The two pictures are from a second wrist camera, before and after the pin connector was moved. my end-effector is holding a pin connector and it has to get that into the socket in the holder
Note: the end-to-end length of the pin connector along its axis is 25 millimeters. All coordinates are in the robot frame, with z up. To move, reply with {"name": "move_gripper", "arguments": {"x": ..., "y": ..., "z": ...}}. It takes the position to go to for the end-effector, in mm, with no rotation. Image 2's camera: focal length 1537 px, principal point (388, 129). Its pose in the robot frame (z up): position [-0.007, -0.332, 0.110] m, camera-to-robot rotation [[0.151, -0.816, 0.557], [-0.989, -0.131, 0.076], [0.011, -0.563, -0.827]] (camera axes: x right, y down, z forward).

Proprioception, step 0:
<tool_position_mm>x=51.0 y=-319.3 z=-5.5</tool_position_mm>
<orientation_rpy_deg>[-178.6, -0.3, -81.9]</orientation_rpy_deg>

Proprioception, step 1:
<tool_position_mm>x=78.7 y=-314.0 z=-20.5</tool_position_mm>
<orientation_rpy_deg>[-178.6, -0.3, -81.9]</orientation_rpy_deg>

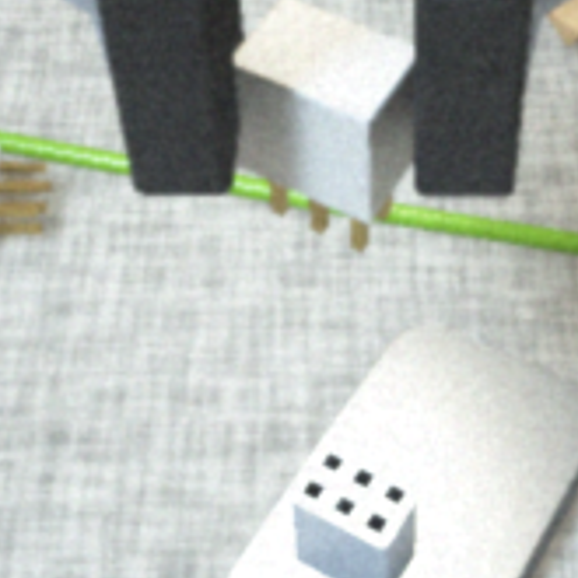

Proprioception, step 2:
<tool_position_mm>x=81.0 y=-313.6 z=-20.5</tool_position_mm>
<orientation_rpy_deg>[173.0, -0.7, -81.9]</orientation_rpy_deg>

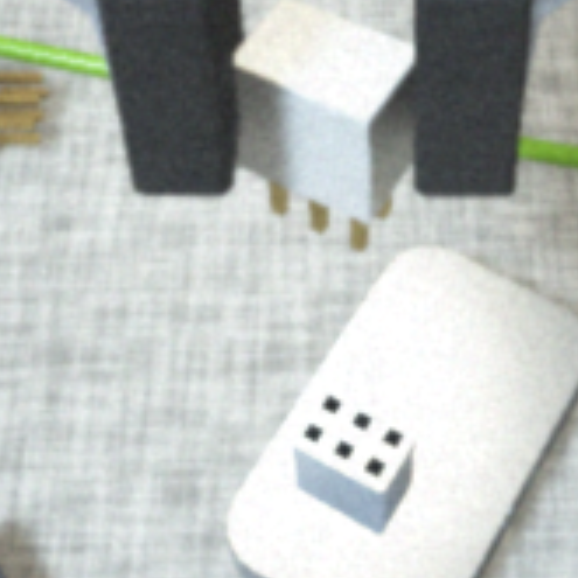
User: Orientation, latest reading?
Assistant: [173.0, -0.7, -81.9]
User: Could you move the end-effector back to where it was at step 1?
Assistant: {"name": "move_gripper", "arguments": {"x": 78.7, "y": -314.0, "z": -20.5}}
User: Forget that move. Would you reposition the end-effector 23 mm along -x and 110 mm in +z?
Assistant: {"name": "move_gripper", "arguments": {"x": 58.0, "y": -313.6, "z": 89.5}}
